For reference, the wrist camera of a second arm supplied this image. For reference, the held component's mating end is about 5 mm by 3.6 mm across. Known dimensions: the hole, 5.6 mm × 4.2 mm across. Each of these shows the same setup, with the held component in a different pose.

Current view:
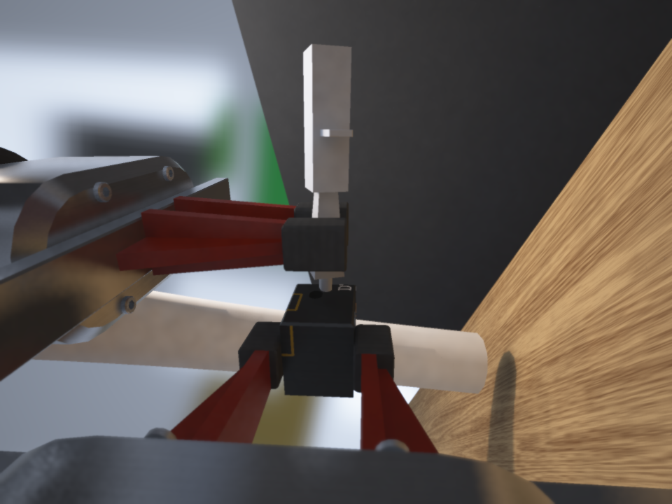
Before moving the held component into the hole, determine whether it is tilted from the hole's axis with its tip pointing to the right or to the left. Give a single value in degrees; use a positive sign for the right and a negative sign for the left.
-2
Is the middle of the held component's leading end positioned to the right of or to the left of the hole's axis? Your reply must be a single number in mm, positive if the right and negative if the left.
3.1
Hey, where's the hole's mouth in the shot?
(315, 294)
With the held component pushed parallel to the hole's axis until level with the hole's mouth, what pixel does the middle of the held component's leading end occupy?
(325, 295)

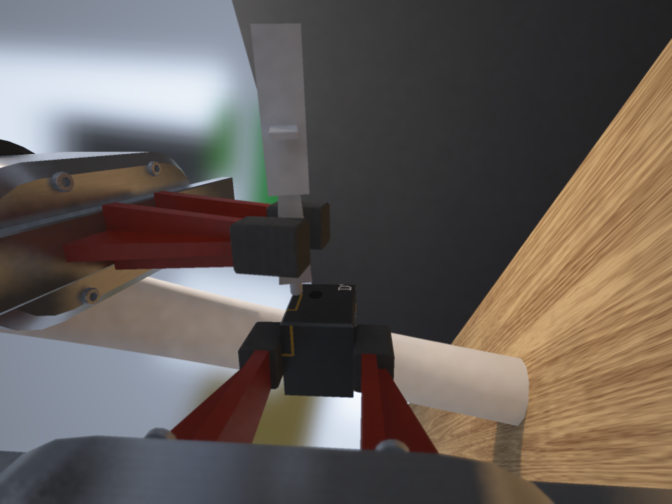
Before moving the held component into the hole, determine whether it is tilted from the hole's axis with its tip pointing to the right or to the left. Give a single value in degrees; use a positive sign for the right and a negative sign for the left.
1
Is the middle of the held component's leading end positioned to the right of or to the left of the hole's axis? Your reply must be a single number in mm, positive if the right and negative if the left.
-5.8
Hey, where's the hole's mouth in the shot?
(315, 294)
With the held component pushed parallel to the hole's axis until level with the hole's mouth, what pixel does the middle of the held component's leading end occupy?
(297, 305)

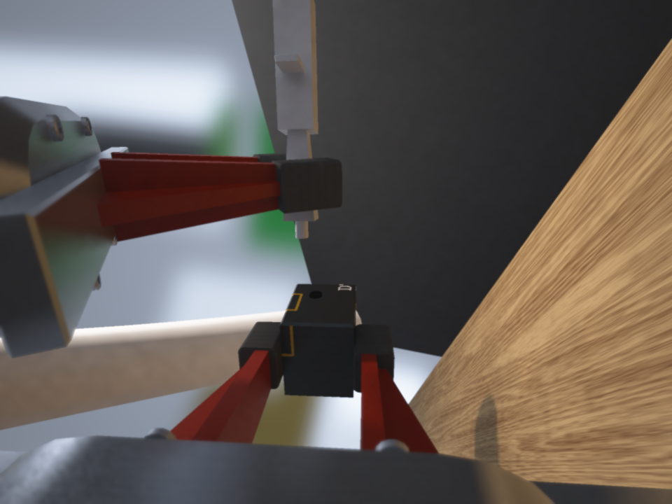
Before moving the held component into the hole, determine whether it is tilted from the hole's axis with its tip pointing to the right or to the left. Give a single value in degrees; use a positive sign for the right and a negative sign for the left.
-1
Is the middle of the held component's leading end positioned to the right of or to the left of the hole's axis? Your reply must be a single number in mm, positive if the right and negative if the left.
-3.5
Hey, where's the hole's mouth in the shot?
(315, 294)
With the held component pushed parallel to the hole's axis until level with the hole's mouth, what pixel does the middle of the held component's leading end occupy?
(304, 292)

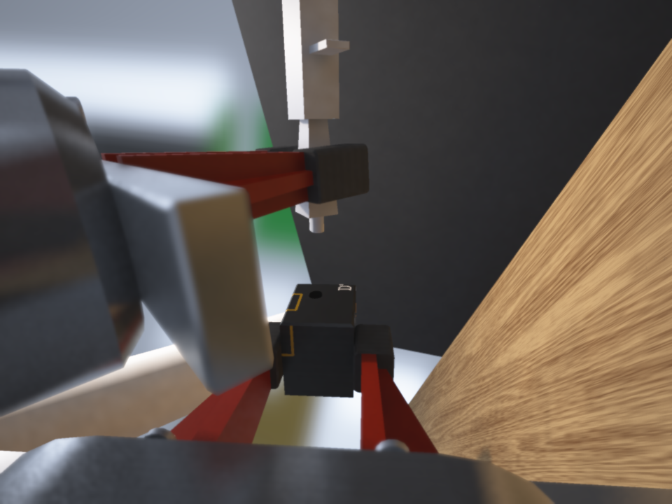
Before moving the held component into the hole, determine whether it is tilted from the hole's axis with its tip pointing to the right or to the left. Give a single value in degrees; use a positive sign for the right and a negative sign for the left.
0
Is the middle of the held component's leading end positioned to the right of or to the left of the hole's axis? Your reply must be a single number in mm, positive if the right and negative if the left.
1.0
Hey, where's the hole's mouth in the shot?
(315, 294)
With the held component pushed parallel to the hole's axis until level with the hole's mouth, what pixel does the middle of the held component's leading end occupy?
(319, 296)

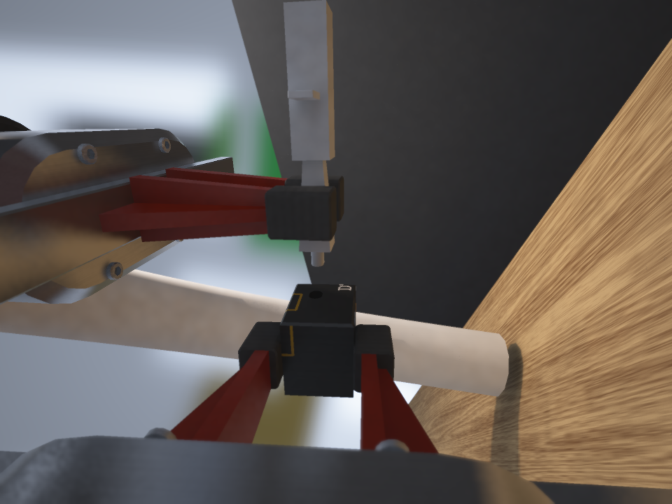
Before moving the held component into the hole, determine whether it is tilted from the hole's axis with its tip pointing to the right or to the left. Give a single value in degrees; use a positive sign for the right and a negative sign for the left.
0
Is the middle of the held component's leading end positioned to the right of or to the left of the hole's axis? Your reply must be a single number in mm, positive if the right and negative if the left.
1.0
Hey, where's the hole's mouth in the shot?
(315, 294)
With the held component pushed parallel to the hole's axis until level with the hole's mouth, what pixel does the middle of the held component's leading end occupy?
(319, 297)

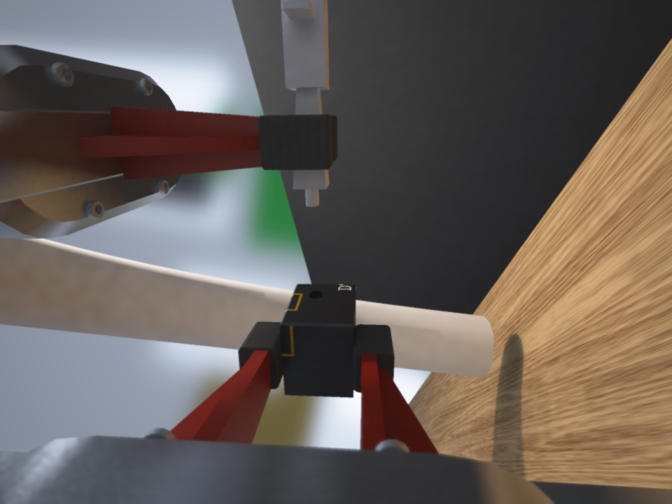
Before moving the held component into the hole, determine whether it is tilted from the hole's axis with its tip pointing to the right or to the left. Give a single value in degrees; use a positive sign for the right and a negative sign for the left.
0
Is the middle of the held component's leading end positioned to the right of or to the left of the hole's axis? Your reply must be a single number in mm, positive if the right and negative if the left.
0.0
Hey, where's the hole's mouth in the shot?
(315, 294)
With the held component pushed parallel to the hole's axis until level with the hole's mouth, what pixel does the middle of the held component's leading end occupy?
(315, 294)

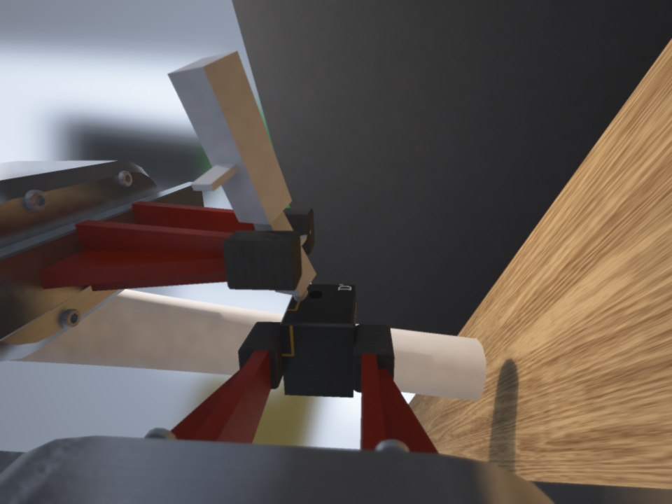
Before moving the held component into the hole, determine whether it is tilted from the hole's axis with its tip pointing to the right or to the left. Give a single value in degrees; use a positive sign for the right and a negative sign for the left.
15
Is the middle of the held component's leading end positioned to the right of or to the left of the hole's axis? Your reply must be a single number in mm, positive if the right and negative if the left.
-4.5
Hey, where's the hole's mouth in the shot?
(315, 294)
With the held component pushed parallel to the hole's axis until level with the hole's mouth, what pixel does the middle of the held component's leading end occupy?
(301, 300)

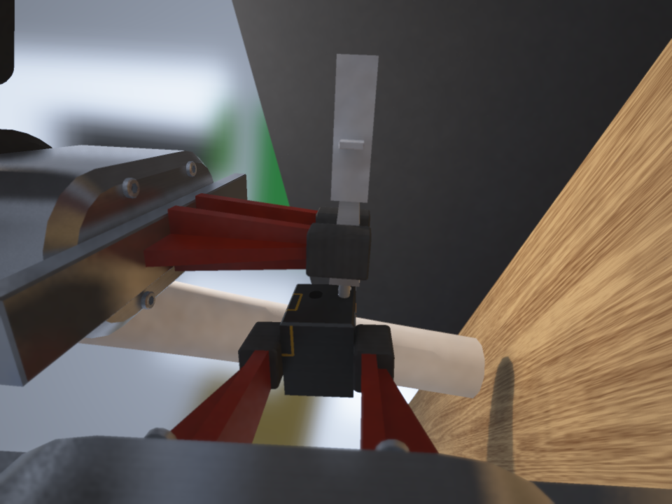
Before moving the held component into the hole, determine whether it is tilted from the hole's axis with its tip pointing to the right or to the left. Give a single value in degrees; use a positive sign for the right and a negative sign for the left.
-3
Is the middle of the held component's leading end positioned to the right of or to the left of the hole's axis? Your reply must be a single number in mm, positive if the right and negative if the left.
9.0
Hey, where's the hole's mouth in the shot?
(315, 294)
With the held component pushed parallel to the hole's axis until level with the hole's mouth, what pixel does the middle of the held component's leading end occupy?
(344, 295)
